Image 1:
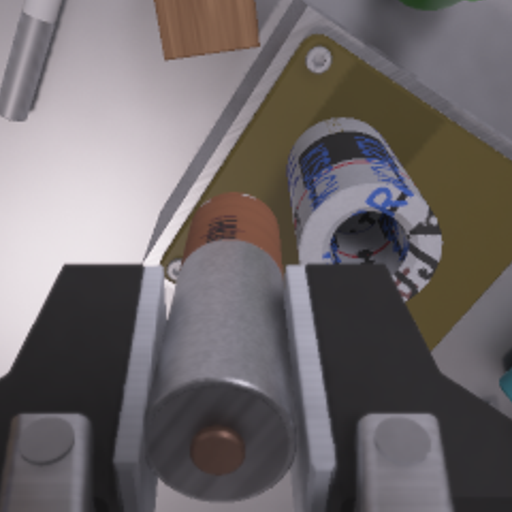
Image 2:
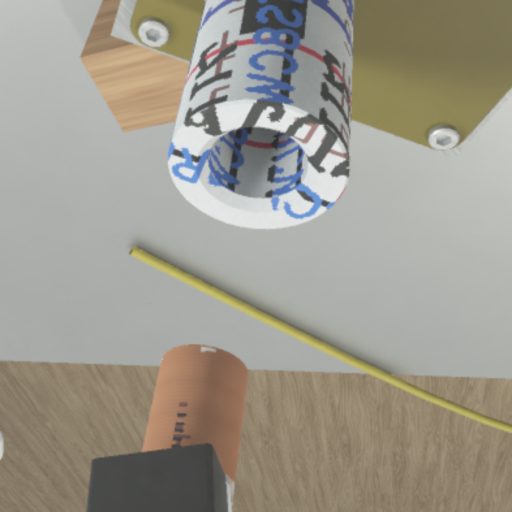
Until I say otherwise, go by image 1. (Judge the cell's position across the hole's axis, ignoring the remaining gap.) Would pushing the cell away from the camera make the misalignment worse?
No
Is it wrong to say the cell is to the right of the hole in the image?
Yes
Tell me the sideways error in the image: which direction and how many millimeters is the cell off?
Left, 22 mm
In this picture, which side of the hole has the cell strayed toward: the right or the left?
It has strayed toward the left.
